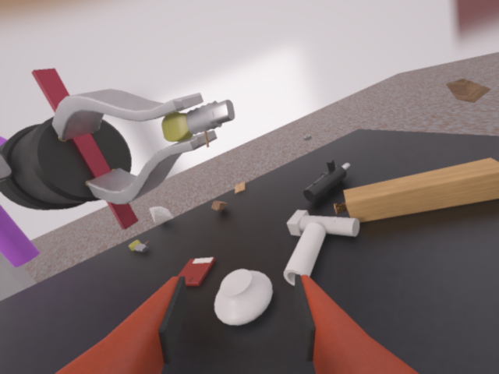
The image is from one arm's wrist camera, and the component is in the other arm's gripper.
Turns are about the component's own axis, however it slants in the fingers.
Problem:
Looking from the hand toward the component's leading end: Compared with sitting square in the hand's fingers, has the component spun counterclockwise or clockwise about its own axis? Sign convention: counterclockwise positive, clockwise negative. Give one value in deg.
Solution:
16

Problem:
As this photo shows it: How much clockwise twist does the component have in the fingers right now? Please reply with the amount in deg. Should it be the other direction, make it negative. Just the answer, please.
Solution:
16
